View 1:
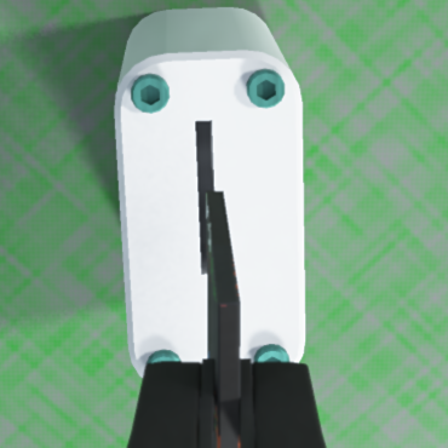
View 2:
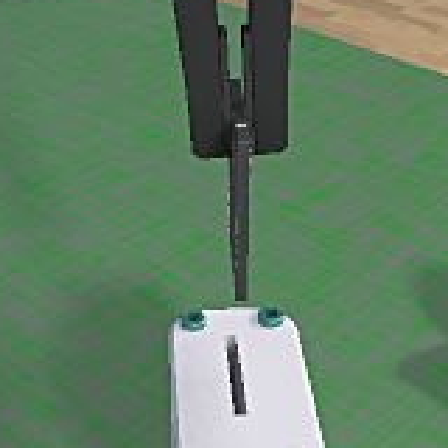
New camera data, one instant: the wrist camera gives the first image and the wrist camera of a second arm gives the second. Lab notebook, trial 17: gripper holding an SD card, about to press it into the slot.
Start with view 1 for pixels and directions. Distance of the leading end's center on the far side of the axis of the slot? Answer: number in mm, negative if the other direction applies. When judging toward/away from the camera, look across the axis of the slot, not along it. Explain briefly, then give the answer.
View 1: leading end at (215, 281), slot at (206, 198)
View 2: leading end at (237, 263), slot at (235, 373)
Let g be the gap along the axis, d the offset away from view 1's camera, and s the offset to the right in view 1
s ≈ 0.0 mm
In view 1 it looks 10.3 mm out along the axis: 0.33 g + 0.94 d = 10.3
In view 2 it looks 20.3 mm out along the axis: 0.76 g - 0.65 d + 0.1 s = 20.3
Solving: g = 27.8 mm, d = 1.2 mm
Final answer: 1.2

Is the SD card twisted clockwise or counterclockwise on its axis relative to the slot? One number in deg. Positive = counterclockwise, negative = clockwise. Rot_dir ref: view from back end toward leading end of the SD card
-2
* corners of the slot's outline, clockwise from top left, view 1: (194, 120), (212, 120), (217, 273), (200, 274)
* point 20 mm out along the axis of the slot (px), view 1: (211, 249)
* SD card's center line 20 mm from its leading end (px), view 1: (223, 359)
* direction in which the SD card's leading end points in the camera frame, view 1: [-0.05, -0.24, 0.97]
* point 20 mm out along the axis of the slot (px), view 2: (236, 293)
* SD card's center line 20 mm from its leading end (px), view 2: (238, 169)
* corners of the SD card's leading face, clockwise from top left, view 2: (228, 228), (238, 228), (247, 302), (235, 302)
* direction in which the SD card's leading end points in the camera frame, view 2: [0.02, 0.84, 0.54]
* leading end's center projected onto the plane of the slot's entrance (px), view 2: (236, 376)
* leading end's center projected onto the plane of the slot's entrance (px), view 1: (207, 205)
